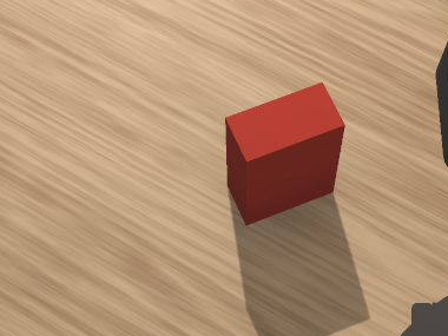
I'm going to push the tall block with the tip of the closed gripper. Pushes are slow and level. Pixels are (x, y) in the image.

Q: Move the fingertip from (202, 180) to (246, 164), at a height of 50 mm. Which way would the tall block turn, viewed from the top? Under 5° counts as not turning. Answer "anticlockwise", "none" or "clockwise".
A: none
